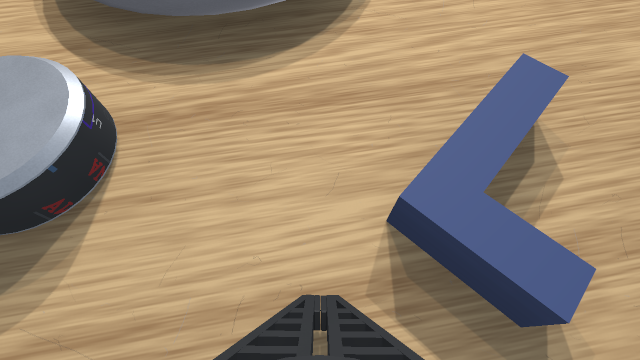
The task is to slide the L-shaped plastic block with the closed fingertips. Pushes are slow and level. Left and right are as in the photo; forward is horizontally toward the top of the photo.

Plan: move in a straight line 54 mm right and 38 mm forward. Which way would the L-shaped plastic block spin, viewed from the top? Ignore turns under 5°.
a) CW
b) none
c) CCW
b
